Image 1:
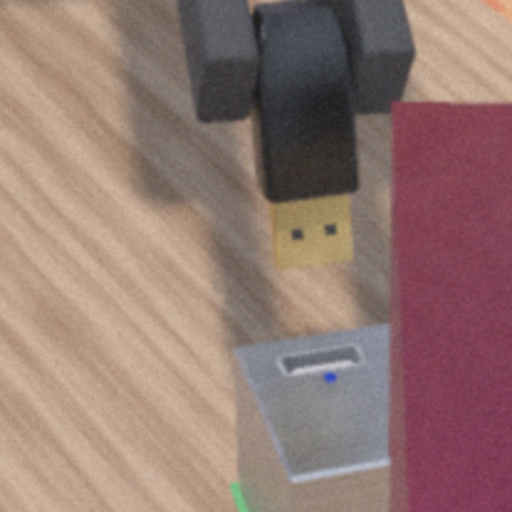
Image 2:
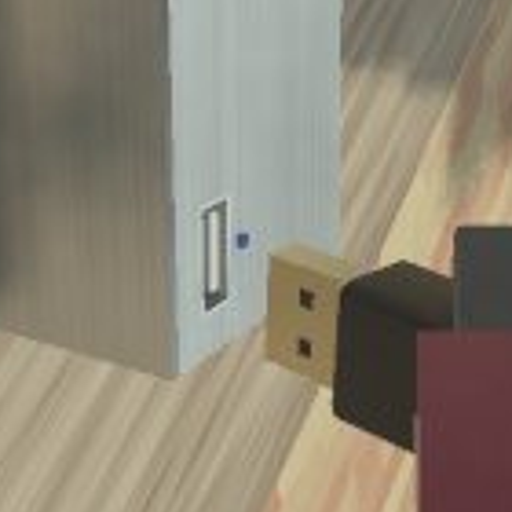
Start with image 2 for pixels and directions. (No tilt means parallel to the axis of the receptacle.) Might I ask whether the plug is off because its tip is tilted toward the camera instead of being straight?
No

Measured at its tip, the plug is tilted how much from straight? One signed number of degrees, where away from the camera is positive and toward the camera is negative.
+9°

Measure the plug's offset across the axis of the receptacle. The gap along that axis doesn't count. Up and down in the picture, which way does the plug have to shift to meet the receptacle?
Up

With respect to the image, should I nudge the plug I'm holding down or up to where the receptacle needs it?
up

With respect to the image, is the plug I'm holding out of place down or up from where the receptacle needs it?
down

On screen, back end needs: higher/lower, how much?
Higher, 6°

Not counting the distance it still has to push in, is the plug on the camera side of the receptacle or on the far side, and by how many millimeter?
On the camera side, 7.2 mm.
